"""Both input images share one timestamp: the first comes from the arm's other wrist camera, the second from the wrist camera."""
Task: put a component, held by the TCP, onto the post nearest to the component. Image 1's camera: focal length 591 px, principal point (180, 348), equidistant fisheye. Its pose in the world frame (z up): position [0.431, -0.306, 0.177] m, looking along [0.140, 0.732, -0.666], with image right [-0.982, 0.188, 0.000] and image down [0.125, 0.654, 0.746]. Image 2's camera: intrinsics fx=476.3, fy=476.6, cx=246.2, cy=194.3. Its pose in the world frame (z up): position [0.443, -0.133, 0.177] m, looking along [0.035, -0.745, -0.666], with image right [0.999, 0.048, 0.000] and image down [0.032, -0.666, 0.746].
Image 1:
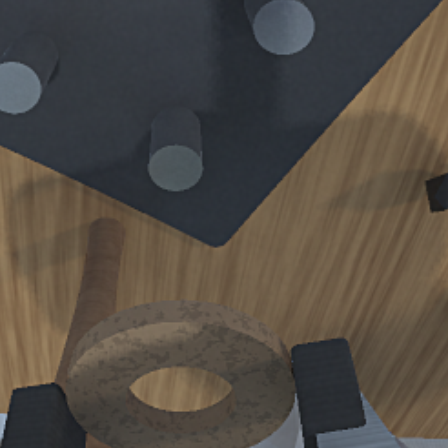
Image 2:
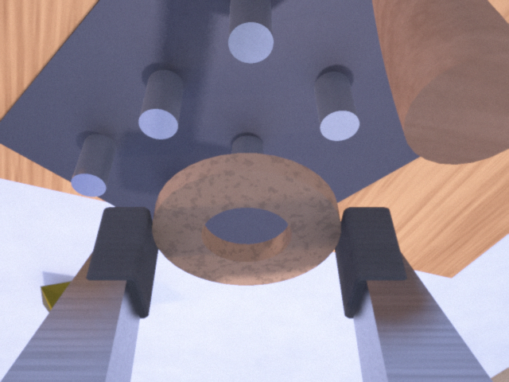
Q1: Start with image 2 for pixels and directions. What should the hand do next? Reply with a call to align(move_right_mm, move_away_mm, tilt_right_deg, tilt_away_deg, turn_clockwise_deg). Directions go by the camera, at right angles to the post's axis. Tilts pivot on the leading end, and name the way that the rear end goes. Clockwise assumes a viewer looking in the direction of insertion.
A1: align(1.5, 0.2, 0, 0, 0)
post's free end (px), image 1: (175, 168)
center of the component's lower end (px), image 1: (180, 380)
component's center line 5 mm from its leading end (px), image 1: (180, 401)
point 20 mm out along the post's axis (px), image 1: (175, 207)
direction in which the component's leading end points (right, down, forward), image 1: [0.00, -0.75, 0.67]
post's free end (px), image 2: (250, 43)
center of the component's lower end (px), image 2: (246, 218)
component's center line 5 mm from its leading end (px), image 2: (246, 235)
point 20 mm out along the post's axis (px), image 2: (251, 77)
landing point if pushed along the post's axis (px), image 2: (246, 42)
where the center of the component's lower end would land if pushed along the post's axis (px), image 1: (180, 168)

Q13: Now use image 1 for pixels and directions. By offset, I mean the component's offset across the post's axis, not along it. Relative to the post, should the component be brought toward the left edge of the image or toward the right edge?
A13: It should be brought toward the left edge.
